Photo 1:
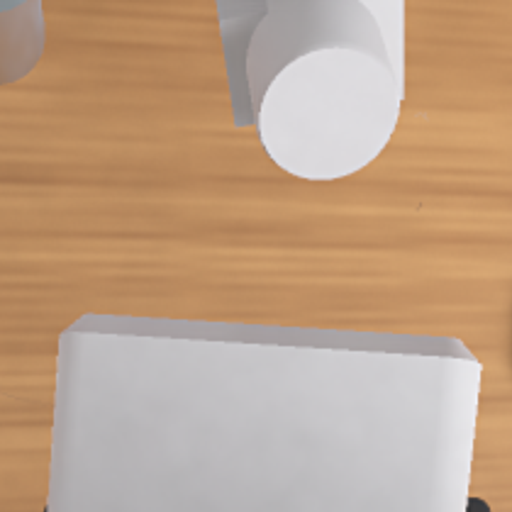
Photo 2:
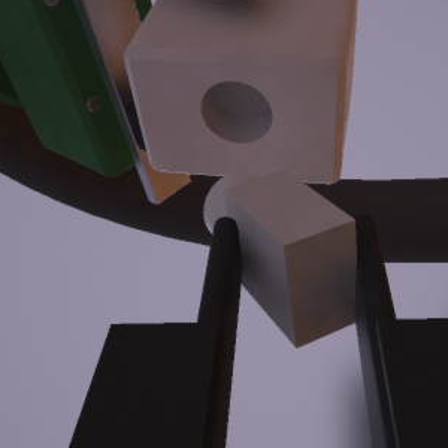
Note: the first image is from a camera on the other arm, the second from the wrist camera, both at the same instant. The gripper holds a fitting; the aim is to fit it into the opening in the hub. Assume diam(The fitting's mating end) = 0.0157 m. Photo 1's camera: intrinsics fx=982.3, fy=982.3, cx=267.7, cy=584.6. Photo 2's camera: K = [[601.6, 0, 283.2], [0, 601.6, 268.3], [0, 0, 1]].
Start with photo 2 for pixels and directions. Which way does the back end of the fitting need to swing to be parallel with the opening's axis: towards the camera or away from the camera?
Away
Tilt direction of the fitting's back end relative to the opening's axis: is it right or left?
Right
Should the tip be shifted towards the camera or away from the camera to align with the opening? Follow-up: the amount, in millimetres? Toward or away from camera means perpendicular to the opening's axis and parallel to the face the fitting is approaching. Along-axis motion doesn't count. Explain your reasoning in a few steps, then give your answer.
Photo 2: tip at x=238, y=205, opening at x=236, y=113
Photo 1: tip at x=328, y=117, opening at x=268, y=364
Let g be the gap along the axis, d the offset away from photo 2's camera, and s the offset to the right in photo 2
s ≈ 6.2 mm
In photo 2 it looks 17.1 mm out along the axis: 0.6 g + 0.8 d - 0.03 s = 17.1
In photo 1 it looks 26.3 mm out along the axis: 0.99 g + 0.06 d - 0.12 s = 26.3
Solving: g = 27.2 mm, d = 1.2 mm
Final answer: 1.2 mm towards
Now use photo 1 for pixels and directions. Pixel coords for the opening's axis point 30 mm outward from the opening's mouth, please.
x=294, y=66
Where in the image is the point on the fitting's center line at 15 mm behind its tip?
x=310, y=42
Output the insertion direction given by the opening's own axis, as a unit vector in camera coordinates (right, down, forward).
[-0.09, 0.99, 0.09]
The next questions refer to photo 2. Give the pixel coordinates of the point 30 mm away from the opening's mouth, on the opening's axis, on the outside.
x=207, y=201
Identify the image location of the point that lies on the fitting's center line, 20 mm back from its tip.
x=283, y=247
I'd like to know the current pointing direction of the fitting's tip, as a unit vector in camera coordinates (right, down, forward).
[-0.46, -0.45, 0.76]
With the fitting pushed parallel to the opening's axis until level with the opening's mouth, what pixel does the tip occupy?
x=260, y=127
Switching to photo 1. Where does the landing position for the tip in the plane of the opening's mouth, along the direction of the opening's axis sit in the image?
x=305, y=373
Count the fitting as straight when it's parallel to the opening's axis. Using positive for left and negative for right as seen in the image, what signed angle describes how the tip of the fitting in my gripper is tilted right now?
-10°
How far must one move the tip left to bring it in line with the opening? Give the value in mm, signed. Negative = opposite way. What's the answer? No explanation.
4.0
